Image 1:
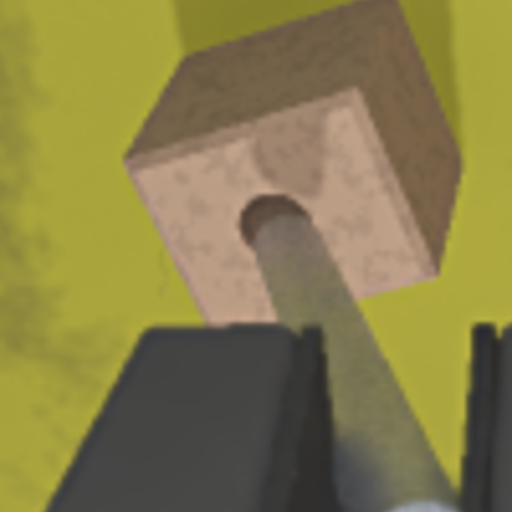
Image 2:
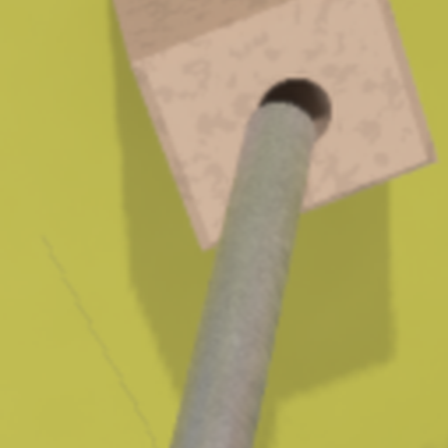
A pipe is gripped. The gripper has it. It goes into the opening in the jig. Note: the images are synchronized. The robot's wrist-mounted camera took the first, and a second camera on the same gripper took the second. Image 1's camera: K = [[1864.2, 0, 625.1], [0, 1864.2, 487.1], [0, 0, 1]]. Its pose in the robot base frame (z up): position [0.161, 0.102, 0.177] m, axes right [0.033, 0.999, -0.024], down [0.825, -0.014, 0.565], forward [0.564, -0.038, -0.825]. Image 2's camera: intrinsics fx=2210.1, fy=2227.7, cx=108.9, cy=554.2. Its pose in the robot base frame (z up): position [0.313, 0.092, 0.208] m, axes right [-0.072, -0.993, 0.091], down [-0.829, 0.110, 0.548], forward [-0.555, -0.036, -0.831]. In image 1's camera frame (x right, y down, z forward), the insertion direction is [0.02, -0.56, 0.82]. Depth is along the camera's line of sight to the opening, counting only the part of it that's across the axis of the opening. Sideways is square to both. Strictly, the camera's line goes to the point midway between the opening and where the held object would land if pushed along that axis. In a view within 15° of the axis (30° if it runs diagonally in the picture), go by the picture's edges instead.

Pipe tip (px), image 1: (289, 248)
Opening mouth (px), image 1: (276, 228)
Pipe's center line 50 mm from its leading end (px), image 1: (362, 417)
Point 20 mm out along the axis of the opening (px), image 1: (232, 338)
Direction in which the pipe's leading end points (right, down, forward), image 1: [-0.26, -0.33, 0.91]
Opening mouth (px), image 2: (294, 114)
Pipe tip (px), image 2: (280, 132)
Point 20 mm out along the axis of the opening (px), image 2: (333, 210)
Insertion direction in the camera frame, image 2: [-0.09, -0.55, 0.83]
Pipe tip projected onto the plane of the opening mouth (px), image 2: (273, 115)
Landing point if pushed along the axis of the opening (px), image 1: (296, 228)
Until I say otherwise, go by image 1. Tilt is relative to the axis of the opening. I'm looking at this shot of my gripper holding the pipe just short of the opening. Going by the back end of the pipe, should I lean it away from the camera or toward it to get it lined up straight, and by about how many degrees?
Away from the camera, 20°
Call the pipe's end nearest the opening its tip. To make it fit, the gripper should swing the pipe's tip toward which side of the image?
Right
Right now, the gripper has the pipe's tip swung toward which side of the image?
Left
